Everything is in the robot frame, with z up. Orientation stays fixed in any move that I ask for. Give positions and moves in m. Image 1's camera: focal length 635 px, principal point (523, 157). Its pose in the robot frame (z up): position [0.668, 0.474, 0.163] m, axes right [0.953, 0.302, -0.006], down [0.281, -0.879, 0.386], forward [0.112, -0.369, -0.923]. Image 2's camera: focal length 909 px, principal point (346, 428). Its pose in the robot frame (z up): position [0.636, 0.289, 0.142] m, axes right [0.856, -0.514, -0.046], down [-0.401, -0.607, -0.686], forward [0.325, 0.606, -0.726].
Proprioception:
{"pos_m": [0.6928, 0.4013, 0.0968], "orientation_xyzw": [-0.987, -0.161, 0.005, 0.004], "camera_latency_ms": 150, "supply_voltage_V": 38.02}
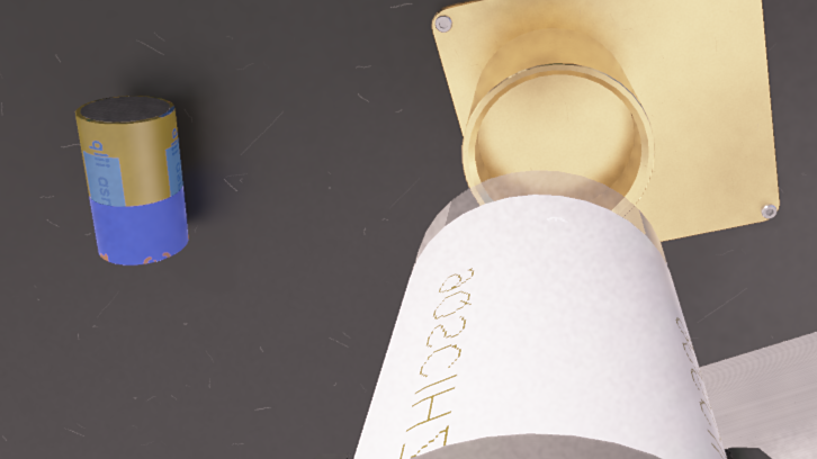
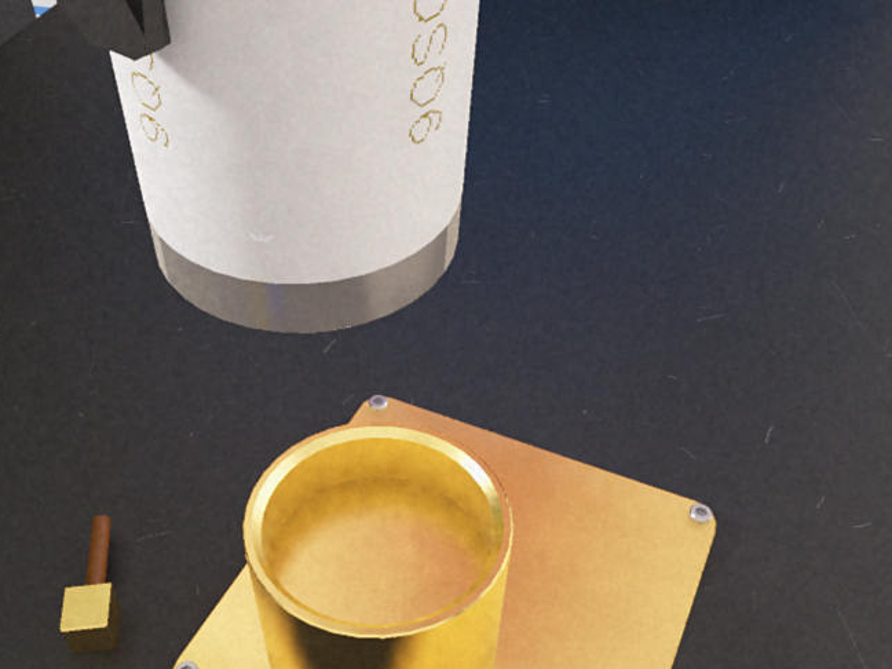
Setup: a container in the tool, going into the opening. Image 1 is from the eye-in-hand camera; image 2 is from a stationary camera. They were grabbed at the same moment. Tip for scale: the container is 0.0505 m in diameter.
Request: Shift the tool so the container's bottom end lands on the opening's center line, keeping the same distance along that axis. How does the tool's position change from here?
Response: [0.0091, -0.0043, 0.0000]
